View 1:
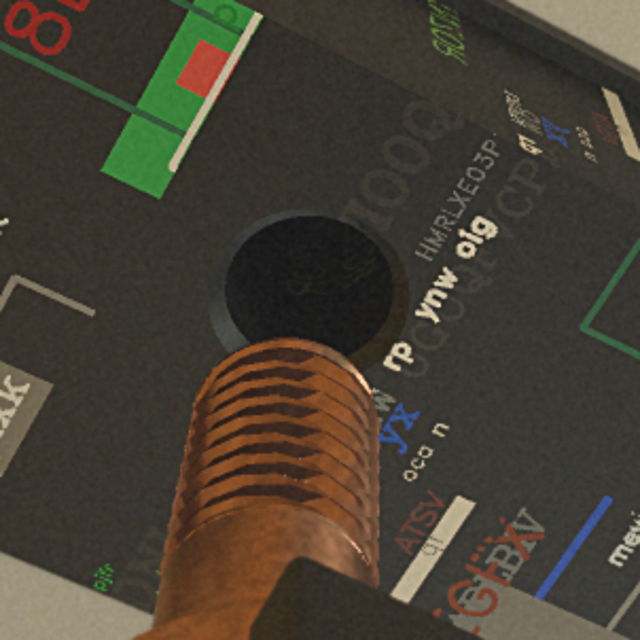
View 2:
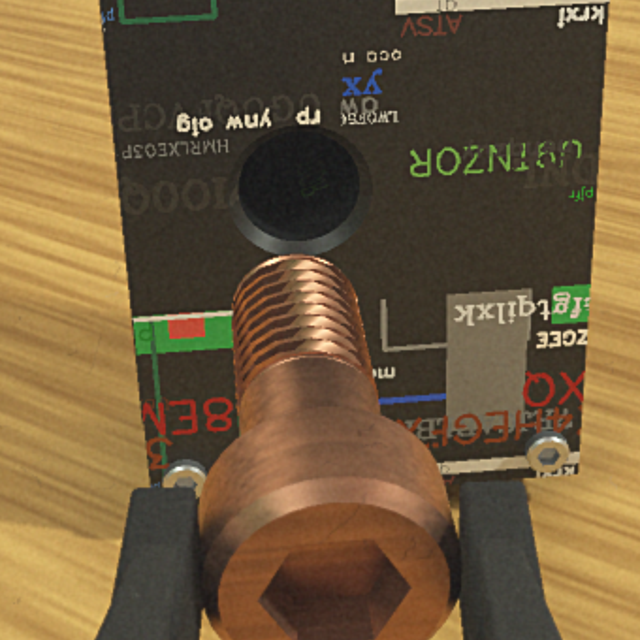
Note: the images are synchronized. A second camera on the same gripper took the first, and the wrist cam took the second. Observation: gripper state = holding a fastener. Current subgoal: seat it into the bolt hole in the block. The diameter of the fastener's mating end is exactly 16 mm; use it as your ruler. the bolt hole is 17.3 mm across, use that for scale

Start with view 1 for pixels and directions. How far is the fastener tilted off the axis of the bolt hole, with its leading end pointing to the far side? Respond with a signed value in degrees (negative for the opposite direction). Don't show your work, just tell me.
0.6
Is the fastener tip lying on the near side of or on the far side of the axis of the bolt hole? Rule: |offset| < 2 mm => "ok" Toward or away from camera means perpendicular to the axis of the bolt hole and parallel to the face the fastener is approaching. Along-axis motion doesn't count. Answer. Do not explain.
Near side
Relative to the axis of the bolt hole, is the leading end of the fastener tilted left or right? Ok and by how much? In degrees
Right, 1.0 degrees
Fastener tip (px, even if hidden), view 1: x=286, y=413
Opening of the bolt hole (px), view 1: x=308, y=299
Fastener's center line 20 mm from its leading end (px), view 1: x=270, y=569
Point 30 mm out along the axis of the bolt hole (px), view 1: x=298, y=483
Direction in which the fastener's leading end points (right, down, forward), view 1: [-0.04, -0.32, 0.95]
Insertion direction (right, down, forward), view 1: [-0.05, -0.33, 0.94]
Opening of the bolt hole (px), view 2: x=300, y=192
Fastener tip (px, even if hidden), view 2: x=293, y=305
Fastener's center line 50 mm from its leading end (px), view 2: x=333, y=585
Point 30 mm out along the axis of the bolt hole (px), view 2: x=319, y=299
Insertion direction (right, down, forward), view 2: [-0.09, -0.44, 0.89]
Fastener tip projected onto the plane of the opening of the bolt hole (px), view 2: x=279, y=212
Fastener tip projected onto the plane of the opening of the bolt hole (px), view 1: x=297, y=264
